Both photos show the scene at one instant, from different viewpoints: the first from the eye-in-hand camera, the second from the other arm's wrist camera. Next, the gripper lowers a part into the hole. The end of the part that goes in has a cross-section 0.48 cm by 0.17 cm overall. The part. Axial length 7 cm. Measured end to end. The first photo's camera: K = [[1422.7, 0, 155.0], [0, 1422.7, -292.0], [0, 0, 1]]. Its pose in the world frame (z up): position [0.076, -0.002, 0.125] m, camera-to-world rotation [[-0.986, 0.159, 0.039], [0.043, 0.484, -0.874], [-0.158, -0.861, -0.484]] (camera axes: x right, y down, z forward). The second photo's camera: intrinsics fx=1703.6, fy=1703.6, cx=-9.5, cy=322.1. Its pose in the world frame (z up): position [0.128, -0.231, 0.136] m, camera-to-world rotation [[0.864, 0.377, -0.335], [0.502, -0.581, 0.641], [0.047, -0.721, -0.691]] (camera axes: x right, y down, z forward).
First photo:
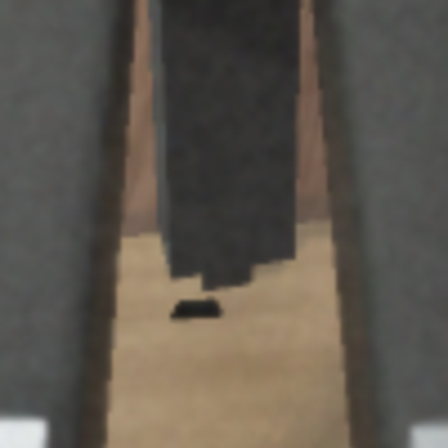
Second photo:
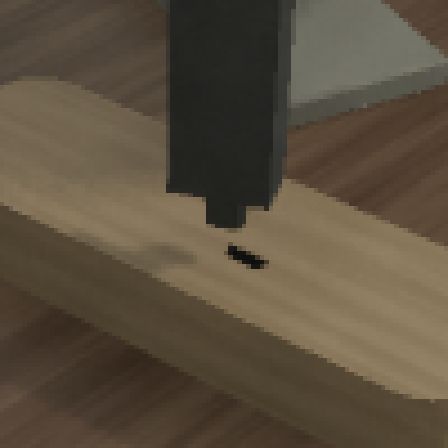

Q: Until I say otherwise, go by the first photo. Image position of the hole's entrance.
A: [196, 309]
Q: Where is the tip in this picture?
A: [225, 281]
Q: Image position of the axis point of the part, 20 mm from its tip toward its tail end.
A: [224, 124]
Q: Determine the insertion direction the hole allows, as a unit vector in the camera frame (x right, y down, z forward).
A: [0.16, 0.86, 0.48]
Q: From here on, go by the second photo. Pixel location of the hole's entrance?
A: [246, 258]
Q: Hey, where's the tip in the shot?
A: [224, 224]
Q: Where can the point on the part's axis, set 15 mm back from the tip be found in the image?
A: [228, 109]
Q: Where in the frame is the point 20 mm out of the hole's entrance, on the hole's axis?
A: [275, 112]
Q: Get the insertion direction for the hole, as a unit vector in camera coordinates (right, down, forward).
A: [-0.05, 0.72, 0.69]
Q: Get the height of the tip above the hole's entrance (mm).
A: 3 mm
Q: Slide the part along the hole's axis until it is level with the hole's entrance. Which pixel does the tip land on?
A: [220, 247]
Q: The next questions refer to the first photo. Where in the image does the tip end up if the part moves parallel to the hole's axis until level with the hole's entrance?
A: [230, 304]
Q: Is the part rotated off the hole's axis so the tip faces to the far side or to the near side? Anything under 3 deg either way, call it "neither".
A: neither
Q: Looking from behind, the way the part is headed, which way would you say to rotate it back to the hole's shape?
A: Clockwise.
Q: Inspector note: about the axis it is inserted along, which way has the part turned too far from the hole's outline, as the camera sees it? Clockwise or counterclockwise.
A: counterclockwise
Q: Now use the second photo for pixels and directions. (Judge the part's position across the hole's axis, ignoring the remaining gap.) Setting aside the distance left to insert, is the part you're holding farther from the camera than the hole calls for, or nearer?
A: Farther
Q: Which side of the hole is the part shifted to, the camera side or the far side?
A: The far side, 1 mm.
